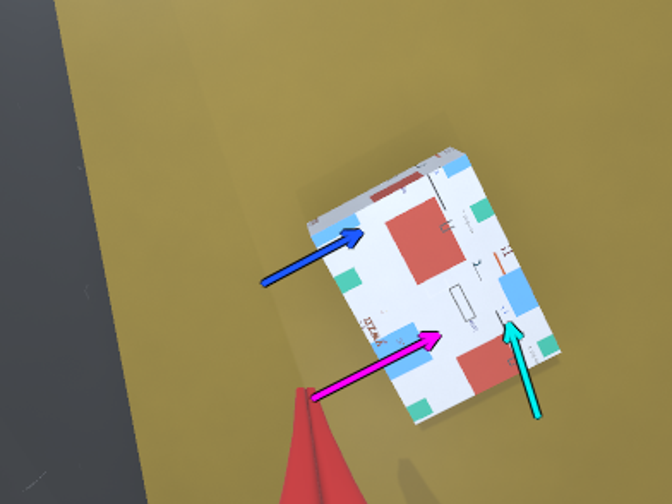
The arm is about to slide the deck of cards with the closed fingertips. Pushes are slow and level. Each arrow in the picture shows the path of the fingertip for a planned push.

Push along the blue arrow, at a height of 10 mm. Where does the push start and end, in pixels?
From (264, 283) to (359, 232)

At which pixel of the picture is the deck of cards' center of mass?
(432, 287)

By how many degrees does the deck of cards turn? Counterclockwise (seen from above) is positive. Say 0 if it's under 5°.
-16
